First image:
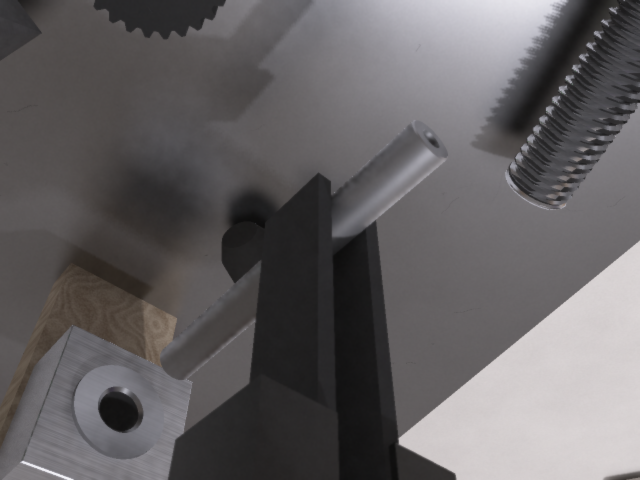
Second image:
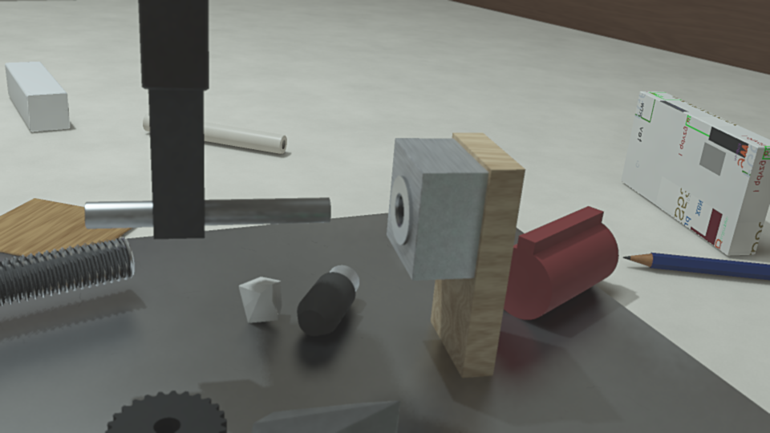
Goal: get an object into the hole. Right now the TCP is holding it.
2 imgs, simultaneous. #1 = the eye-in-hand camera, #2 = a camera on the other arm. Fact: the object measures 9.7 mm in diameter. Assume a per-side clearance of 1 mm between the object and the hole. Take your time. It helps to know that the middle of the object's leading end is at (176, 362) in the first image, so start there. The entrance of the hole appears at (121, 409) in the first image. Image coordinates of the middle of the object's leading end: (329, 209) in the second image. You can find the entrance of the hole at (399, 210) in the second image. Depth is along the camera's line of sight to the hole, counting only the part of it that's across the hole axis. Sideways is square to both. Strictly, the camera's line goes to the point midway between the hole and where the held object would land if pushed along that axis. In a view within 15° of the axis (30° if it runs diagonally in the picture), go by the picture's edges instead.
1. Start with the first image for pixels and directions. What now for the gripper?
It's lined up and straight, so slide it straight in.
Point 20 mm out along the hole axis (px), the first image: (160, 375)
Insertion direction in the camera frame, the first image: [-0.66, 0.57, 0.49]
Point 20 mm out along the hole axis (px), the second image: (349, 211)
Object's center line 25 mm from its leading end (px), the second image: (263, 211)
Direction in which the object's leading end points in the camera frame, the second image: [0.97, -0.02, 0.25]
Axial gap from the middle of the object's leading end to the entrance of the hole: 28.0 mm
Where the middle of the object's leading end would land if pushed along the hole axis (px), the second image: (399, 208)
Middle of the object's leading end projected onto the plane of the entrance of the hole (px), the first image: (120, 411)
